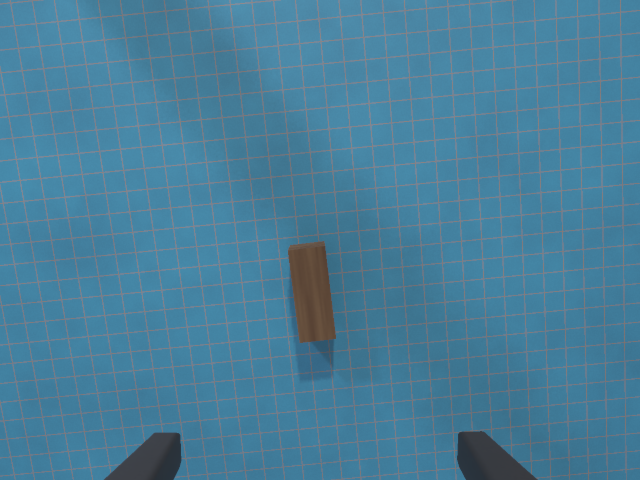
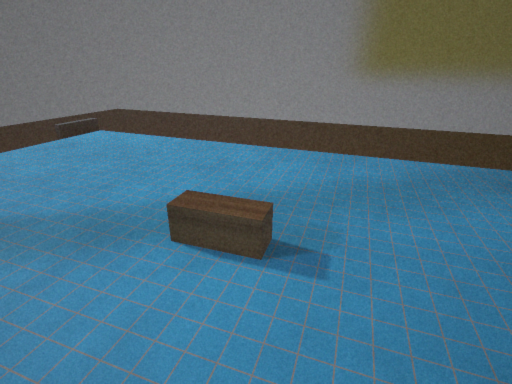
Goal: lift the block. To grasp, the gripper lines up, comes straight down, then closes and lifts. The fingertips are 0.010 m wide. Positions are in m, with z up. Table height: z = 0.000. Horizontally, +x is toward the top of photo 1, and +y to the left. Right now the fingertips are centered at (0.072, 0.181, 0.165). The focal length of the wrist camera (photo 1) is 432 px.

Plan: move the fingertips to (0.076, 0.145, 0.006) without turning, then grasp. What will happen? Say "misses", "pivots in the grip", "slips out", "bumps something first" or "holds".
bumps something first
